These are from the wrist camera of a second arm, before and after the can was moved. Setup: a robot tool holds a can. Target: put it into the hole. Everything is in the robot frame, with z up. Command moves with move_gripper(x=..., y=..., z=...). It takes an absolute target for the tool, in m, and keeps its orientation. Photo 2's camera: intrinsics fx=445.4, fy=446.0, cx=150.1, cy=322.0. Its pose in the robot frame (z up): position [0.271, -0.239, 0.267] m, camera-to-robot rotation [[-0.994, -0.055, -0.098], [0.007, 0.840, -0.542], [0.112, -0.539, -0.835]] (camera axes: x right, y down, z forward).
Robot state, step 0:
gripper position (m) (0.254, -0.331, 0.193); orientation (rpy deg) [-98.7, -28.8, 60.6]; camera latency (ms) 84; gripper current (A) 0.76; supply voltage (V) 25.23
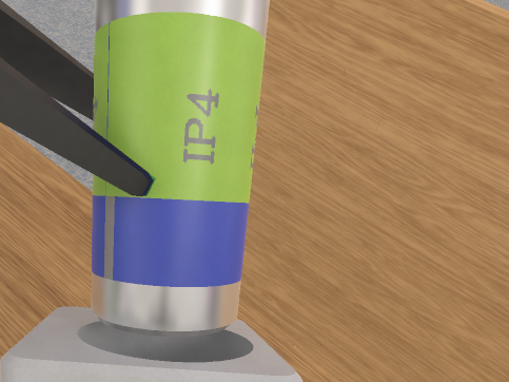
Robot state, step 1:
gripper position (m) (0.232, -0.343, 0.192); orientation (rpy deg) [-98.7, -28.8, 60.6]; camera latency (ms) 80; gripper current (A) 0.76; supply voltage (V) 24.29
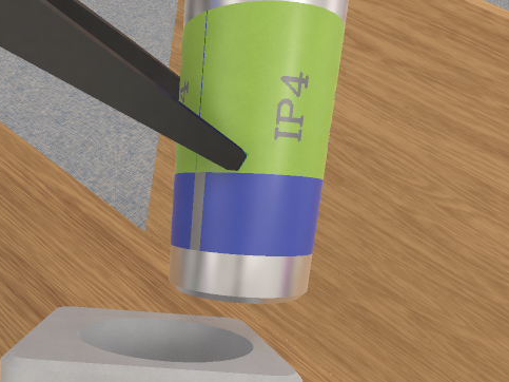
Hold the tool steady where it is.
move_gripper(x=0.232, y=-0.343, z=0.192)
